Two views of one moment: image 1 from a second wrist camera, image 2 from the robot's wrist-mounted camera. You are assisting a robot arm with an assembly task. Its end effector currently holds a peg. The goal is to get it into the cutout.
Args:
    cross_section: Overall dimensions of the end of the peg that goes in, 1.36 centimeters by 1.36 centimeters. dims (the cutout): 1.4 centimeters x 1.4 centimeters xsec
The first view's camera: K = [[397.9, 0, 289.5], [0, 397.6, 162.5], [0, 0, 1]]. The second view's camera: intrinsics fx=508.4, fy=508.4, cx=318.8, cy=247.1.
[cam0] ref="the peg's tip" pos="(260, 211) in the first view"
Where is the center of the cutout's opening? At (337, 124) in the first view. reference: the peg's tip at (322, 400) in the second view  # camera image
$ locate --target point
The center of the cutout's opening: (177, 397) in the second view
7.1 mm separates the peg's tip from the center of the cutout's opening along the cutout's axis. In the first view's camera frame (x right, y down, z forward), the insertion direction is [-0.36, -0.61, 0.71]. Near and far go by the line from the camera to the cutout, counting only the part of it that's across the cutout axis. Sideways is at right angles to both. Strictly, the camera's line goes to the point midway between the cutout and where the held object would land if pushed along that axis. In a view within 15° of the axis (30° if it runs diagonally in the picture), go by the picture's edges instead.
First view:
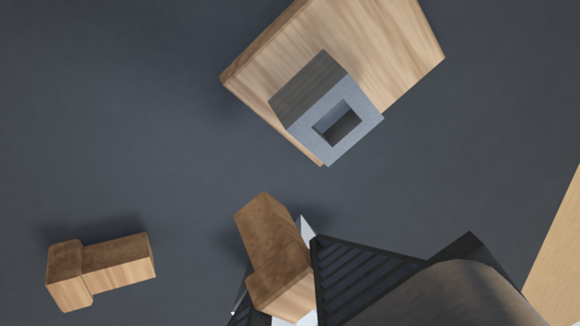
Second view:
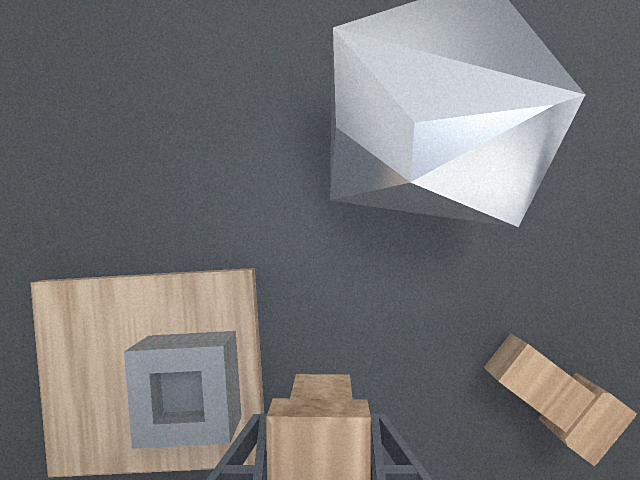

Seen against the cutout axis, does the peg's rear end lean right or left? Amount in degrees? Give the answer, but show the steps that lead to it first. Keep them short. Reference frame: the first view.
Tip at (260, 211)
30 mm back along its center line: (293, 282)
If it were straight, that would be at (291, 283)
The difference has a component of 1.8 px right
At about 3.44 px/mm, that's 1.8 / 3.44 = 0.5 mm
Its rear end leans asin(0.5 / 30) = 1° that way, so its tip points left
Answer: Right, 1 degree
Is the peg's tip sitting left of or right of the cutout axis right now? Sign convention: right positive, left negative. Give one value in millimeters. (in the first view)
-37.9
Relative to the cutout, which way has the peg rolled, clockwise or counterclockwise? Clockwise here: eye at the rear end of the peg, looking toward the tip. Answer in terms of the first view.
Clockwise
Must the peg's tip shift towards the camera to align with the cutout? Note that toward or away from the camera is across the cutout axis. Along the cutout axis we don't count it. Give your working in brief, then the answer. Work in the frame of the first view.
The first view: tip at (260, 211), cutout at (337, 124)
The second view: tip at (322, 400), cutout at (177, 397)
Let g be the gap along the axis, d the offset away from the first view's camera, and s the offset to the right in the first view
s ≈ -37.9 mm
In the first view it looks 6.3 mm out along the axis: 0.7 g + 0.7 d + 0.14 s = 6.3
In the second view it looks -21.0 mm out along the axis: 0.42 g - 0.8 d + 0.43 s = -21.0
Solving: g = 7.0 mm, d = 9.6 mm
Answer: Yes
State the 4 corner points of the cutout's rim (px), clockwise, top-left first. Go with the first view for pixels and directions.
(310, 127), (343, 98), (362, 121), (332, 147)
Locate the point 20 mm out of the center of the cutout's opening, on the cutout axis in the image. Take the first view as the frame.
(366, 159)
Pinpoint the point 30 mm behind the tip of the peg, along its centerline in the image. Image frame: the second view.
(319, 455)
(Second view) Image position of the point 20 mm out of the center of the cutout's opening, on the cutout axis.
(151, 428)
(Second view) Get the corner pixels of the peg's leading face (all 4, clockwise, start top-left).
(296, 374), (349, 374), (349, 427), (296, 426)
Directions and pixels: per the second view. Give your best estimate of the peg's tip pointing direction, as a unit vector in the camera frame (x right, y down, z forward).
[0.03, -0.05, 1.00]
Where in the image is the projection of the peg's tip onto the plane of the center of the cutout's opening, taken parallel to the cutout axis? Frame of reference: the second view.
(323, 391)
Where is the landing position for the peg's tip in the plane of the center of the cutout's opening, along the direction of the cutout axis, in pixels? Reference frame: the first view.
(253, 197)
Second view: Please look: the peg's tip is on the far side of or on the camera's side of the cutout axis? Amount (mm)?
Camera's side, 17.4 mm
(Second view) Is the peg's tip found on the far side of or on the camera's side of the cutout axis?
Camera's side
